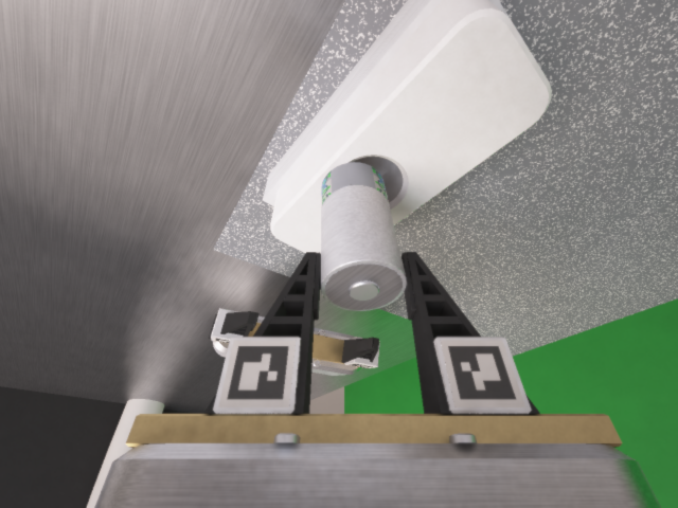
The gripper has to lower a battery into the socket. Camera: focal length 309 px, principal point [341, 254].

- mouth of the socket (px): [370, 187]
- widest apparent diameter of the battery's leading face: 63 px
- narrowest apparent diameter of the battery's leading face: 52 px
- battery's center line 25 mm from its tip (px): [357, 231]
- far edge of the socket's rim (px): [371, 211]
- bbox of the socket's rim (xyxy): [338, 159, 403, 211]
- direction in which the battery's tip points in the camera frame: [-0.04, -0.74, 0.67]
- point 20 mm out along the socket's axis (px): [374, 221]
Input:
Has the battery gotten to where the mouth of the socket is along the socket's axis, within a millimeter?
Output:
yes
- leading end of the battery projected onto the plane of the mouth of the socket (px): [352, 188]
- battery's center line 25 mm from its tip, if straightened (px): [354, 234]
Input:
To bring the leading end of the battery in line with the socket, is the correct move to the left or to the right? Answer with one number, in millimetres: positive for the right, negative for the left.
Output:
8
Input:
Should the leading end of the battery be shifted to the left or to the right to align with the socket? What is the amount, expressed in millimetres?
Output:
8 mm right
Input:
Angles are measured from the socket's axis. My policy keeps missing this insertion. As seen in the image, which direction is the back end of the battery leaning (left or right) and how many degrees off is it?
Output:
Right, 3 degrees
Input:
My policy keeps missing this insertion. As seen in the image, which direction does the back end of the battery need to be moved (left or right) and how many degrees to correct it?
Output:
Left, 3 degrees
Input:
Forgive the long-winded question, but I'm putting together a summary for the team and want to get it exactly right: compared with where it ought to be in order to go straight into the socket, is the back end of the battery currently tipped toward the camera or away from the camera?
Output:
Toward
